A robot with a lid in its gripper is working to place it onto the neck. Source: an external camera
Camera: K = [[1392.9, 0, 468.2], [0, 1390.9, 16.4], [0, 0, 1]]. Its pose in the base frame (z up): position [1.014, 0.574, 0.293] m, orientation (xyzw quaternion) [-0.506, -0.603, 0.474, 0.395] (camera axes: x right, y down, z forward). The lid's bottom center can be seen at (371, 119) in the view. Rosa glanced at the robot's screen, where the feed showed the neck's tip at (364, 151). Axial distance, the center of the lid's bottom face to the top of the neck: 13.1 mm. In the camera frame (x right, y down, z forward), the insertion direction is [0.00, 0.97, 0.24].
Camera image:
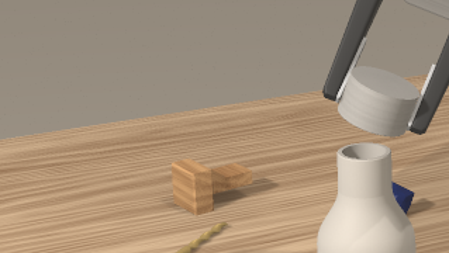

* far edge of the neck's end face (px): (364, 142)
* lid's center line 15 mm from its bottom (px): (384, 85)
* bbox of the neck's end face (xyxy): [338, 142, 390, 160]
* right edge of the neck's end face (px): (390, 150)
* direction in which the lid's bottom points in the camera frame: [-0.35, 0.90, 0.26]
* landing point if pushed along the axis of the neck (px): (372, 151)
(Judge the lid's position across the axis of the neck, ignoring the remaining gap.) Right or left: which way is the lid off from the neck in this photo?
It's off to the right.
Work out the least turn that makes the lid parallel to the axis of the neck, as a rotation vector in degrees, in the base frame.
[21, 1, 0]
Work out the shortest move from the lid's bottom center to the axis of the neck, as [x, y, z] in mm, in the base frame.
[-0.3, -3.3, 0.0]
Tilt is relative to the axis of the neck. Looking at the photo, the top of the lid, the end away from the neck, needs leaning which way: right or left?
left
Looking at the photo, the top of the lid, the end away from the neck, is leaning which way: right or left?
right
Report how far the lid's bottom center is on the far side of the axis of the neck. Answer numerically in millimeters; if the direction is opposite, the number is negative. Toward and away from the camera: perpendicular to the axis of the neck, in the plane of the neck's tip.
-1
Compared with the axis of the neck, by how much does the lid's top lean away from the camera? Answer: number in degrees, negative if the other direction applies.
-4
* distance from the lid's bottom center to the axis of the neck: 3 mm
